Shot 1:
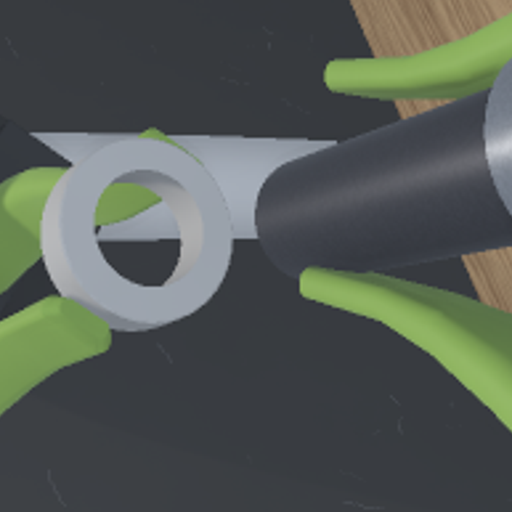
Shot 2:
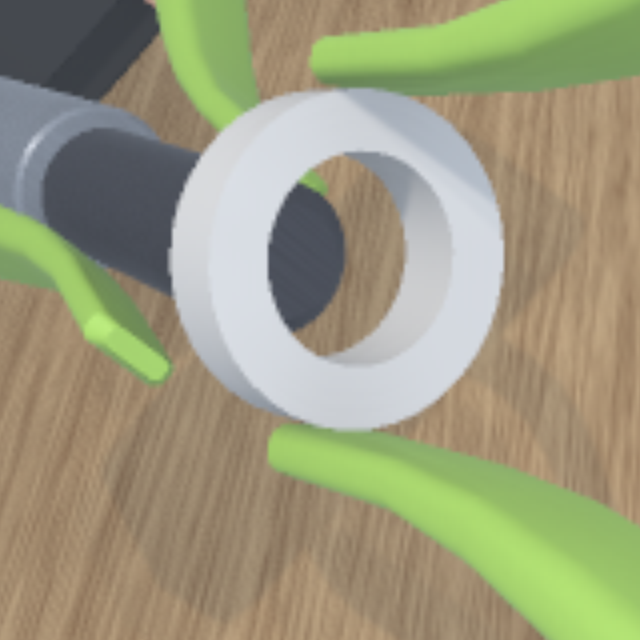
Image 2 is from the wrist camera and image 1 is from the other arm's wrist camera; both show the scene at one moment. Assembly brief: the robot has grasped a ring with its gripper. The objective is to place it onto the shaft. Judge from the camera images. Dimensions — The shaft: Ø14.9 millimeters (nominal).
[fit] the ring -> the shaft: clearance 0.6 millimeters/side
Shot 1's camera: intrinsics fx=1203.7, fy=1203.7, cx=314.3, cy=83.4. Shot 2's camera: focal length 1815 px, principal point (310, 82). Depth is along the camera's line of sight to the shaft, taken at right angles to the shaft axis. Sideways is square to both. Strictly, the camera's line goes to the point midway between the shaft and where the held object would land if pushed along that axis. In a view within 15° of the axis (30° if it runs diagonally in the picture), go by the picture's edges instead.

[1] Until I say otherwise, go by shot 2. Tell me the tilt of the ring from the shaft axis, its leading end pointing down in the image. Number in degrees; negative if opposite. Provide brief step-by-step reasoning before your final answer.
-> Leading end at (317, 253)
10 mm back along its center line: (384, 260)
If it were straight, that would be at (381, 276)
The difference has a component of 15.8 px up in the image
At about 13.7 px/mm, that's 15.8 / 13.7 = 1.2 mm
Its rear end leans asin(1.2 / 10) = 7° that way, so its leading end points down in the image
Answer: 7
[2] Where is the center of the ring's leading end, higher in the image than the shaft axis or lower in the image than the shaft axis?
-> Higher
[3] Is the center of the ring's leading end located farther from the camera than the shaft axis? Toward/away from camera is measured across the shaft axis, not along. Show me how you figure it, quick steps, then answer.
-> Shot 2: leading end at (317, 253), shaft at (285, 262)
Shot 1: leading end at (150, 227), shaft at (302, 221)
Let g be the gap along the axis, d the offset away from shot 2's camera, and s the offset downward in shot 2
s ≈ -1.7 mm
In shot 2 it looks 2.1 mm out along the axis: 0.48 g + 0.88 d + 0.01 s = 2.1
In shot 1 it looks 19.9 mm out along the axis: 0.5 g - 0.71 d - 0.5 s = 19.9
Solving: g = 23.4 mm, d = -10.4 mm
Answer: No
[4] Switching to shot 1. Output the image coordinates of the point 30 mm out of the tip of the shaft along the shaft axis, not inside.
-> (201, 249)
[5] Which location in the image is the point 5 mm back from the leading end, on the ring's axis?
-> (134, 235)
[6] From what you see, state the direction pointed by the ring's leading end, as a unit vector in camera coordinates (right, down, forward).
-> [0.53, -0.32, -0.79]
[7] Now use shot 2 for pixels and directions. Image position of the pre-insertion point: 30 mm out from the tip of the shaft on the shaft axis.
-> (458, 329)
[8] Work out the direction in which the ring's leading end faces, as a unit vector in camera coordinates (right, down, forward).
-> [-0.48, 0.03, 0.88]
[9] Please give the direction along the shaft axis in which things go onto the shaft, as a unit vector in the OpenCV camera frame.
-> [-0.46, -0.09, 0.88]
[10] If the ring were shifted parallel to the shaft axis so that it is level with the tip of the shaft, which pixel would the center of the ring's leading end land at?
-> (196, 209)
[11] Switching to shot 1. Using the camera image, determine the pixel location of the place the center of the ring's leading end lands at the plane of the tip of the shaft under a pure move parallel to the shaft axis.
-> (224, 202)
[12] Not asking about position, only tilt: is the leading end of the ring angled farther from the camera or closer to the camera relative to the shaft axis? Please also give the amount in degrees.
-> 5° farther
